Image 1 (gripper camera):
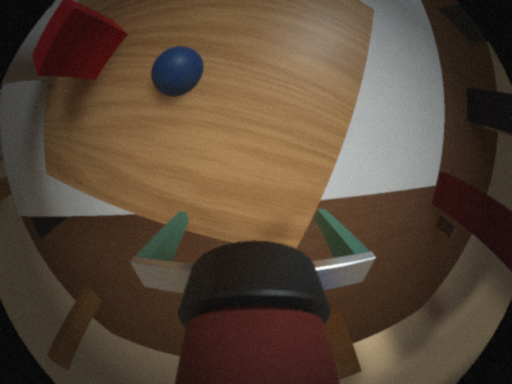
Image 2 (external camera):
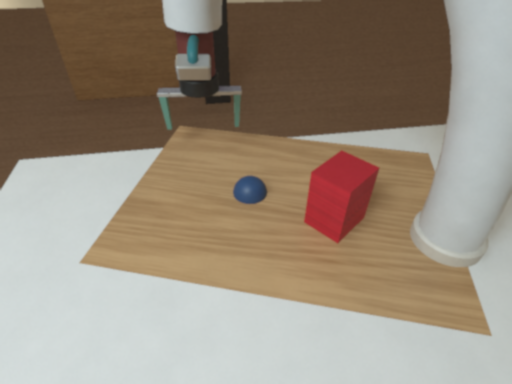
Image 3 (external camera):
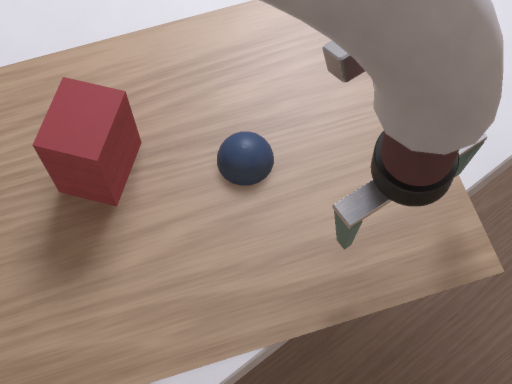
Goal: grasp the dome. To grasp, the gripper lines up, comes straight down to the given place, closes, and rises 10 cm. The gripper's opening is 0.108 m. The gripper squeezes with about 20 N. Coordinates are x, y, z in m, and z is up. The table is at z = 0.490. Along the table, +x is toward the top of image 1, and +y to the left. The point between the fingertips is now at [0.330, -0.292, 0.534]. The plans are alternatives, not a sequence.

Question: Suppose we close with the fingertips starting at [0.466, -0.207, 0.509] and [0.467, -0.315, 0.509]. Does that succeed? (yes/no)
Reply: no

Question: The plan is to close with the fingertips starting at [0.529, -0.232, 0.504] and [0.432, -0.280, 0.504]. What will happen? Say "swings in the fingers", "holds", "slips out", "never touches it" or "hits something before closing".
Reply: never touches it

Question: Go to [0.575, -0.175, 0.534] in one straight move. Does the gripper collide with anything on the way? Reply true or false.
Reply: true
